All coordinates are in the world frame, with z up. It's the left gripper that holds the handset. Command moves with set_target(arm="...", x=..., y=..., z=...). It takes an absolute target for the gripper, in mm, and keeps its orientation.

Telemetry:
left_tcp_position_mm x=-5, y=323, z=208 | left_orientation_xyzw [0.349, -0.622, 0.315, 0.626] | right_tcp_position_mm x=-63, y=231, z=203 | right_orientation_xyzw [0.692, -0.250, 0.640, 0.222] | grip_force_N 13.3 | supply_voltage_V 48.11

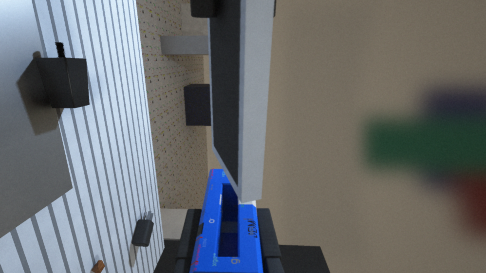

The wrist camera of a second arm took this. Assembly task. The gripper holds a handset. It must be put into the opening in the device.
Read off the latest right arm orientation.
[0.692, -0.250, 0.640, 0.222]
